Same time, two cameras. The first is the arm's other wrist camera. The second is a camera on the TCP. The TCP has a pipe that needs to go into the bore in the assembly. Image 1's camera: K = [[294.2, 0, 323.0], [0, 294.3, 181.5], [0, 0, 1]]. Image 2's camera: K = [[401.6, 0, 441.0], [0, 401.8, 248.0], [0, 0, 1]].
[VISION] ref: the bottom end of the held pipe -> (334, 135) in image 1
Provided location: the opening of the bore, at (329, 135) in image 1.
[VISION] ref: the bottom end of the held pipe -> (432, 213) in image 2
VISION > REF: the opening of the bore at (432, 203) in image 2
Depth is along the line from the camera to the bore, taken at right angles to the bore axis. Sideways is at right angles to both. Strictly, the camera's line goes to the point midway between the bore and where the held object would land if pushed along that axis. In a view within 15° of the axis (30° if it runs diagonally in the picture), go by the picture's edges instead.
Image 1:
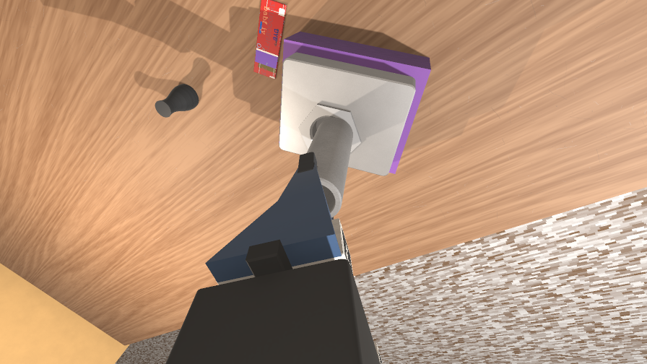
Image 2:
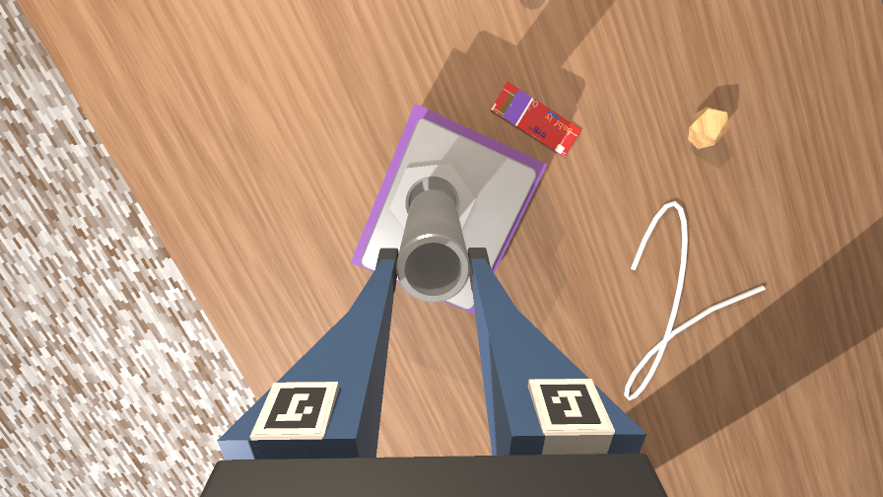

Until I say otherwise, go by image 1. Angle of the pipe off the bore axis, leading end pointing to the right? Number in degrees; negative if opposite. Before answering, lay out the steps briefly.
Leading end at (334, 135)
50 mm back along its center line: (327, 159)
If it were straight, that would be at (321, 161)
The difference has a component of 4.4 px to the right
At about 1.23 px/mm, that's 4.4 / 1.23 = 3.6 mm
Its rear end leans asin(3.6 / 50) = 4° that way, so its leading end points to the left
So: -4
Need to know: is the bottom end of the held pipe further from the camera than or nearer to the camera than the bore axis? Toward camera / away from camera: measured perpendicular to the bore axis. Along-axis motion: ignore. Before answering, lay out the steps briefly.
Leading end at (334, 135), bore at (329, 135)
Gap along the axis ≈ 2.8 mm
Pushed straight in, it lands at (335, 133)
Its miss has a component of 4.2 px nearer to the camera
Scale that way ≈ 0.92 px/mm
Offset = 4.2 / 0.92 = 4.6 mm
So: Nearer
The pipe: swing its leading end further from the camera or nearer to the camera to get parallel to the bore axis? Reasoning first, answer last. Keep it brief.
If it were straight, the pipe would be seen about 29° from end-on
It's seen about 24° from end-on
Its rear end leans 29 - 24 = 5° nearer to the camera, so its leading end points further from the camera
So: Nearer
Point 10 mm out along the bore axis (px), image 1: (326, 139)
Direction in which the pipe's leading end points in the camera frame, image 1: [0.15, -0.52, 0.84]
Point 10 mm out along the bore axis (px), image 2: (432, 205)
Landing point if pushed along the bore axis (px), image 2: (433, 213)
